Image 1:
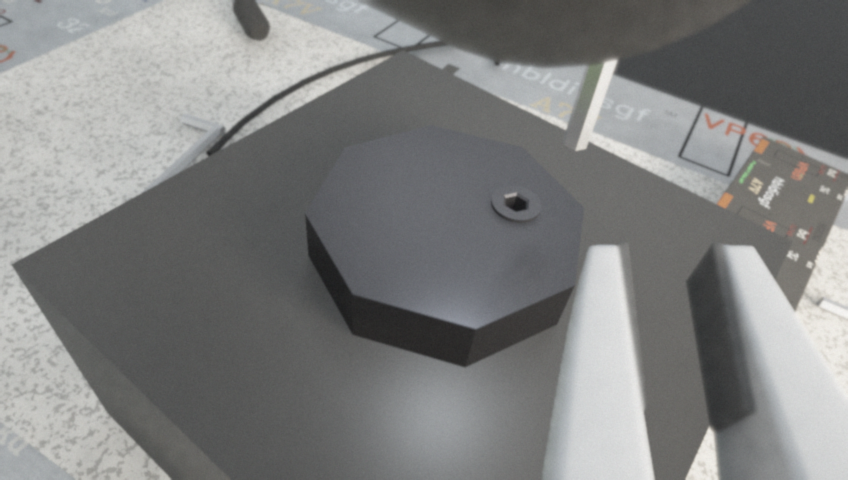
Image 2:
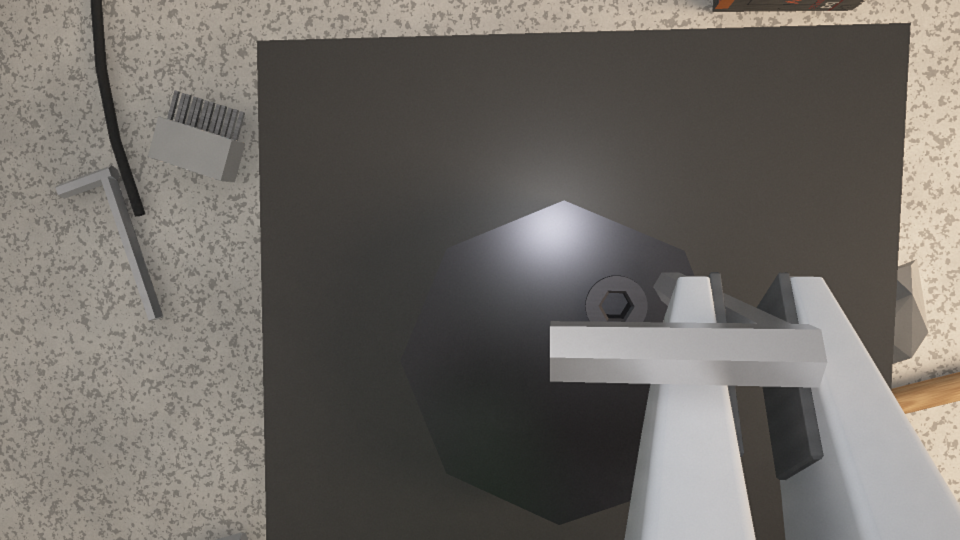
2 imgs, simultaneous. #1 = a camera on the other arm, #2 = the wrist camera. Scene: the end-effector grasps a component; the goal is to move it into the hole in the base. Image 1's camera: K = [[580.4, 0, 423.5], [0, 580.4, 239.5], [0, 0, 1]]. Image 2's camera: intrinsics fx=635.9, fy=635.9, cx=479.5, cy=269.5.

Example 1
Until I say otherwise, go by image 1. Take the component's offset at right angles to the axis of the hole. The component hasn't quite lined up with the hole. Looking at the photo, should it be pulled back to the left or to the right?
It should be pulled back to the left.

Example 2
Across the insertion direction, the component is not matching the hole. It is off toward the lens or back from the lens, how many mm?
Back from the lens, 3.8 mm.

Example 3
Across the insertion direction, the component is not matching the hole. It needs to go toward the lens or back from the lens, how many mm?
Toward the lens, 3.8 mm.
